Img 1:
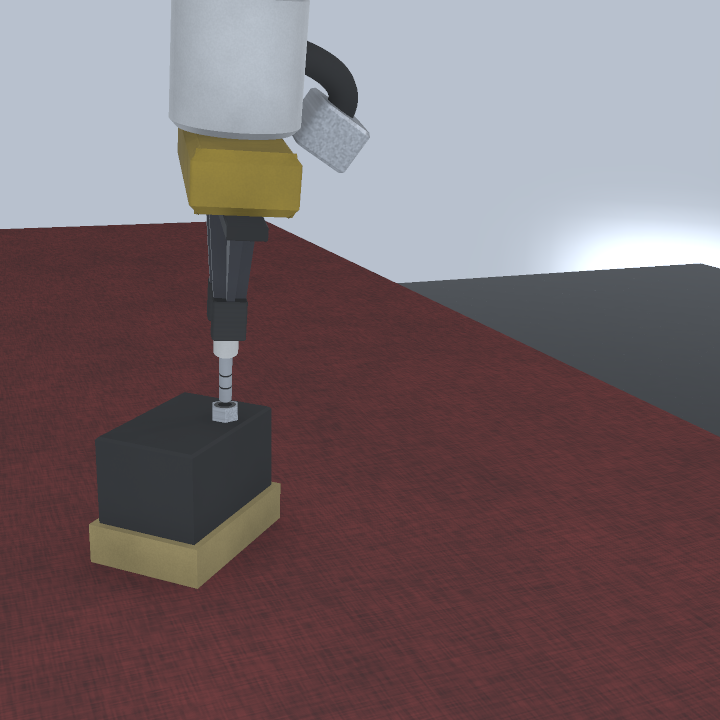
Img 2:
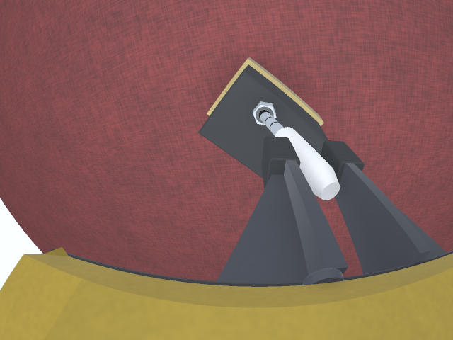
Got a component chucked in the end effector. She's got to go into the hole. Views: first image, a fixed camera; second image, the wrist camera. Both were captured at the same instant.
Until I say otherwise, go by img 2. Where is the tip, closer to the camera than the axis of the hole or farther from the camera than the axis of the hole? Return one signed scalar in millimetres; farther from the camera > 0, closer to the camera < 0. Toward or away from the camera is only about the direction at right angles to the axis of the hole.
0
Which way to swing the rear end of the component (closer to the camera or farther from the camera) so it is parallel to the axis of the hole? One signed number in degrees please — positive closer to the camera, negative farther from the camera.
1
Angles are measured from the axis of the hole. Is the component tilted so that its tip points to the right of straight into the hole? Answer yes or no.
no
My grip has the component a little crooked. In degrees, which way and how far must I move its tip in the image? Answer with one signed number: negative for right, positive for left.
-20°
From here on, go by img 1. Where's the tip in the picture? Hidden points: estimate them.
(225, 399)
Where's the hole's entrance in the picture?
(225, 404)
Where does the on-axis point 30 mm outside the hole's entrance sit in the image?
(224, 346)
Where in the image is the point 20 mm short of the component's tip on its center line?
(225, 367)
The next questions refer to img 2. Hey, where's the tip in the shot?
(264, 116)
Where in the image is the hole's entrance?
(264, 115)
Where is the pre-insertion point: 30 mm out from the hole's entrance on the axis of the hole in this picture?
(263, 135)
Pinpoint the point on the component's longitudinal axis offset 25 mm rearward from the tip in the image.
(281, 134)
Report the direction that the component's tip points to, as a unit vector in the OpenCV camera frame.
[-0.17, -0.56, 0.81]
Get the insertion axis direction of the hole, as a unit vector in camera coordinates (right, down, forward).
[0.17, -0.55, 0.82]
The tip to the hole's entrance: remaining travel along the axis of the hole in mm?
2 mm
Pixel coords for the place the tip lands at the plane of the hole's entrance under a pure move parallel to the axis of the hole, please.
(264, 115)
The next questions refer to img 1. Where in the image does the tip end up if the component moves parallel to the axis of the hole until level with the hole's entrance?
(225, 404)
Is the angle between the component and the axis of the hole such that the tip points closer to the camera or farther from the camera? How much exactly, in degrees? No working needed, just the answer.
20 degrees farther
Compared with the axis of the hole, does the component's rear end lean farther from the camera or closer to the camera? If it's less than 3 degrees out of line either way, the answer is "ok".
Closer
